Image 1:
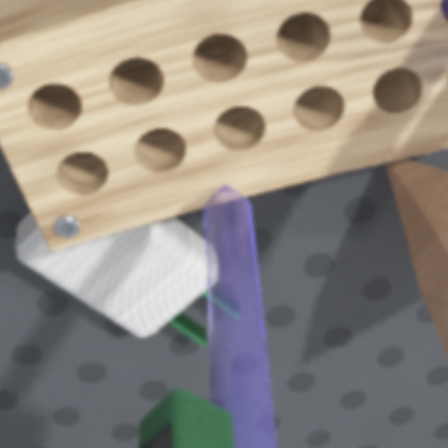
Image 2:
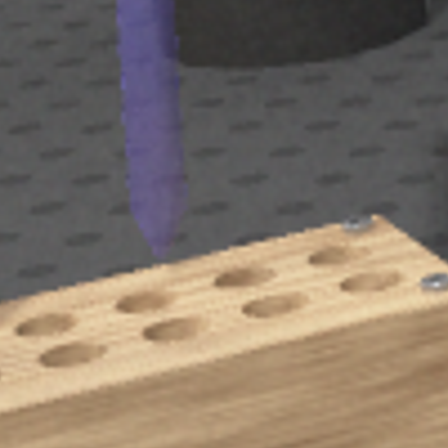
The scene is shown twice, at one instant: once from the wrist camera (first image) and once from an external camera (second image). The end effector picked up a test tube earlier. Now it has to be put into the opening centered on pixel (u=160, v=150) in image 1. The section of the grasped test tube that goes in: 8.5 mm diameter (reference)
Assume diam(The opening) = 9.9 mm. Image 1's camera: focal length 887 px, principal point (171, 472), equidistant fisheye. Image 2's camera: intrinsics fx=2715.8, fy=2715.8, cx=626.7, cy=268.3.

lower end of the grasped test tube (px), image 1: (226, 189)
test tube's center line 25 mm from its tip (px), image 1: (232, 265)
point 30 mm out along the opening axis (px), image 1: (175, 241)
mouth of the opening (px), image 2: (244, 278)
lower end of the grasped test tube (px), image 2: (161, 254)
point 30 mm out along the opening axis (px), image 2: (214, 89)
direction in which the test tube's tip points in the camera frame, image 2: [0.00, 0.94, 0.33]
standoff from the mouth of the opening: 3.4 mm
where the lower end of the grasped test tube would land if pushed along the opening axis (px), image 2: (164, 275)
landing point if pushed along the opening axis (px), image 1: (223, 180)
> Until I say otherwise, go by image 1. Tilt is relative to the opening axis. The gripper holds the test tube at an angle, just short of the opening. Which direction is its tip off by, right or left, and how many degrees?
Right, 5 degrees
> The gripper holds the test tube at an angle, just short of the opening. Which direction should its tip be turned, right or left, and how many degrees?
Left, 5 degrees
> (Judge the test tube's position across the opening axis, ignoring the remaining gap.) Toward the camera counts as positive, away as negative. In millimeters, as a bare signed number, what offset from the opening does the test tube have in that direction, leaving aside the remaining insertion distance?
-9.5
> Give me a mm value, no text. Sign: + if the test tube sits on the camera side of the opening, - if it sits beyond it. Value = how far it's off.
-9.5
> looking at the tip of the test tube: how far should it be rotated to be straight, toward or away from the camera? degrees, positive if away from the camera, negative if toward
-2°
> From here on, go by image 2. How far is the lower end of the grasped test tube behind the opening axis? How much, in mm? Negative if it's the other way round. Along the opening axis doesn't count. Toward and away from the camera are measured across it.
7.7
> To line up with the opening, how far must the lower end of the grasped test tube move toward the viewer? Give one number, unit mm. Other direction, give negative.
7.7
